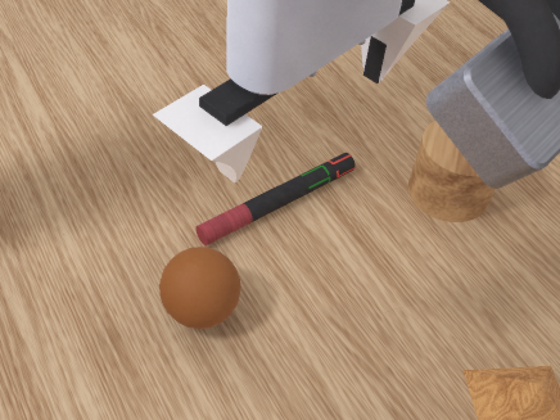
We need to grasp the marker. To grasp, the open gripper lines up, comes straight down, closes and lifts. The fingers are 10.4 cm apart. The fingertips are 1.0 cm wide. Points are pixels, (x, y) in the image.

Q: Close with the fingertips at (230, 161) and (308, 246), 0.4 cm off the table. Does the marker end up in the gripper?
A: Yes
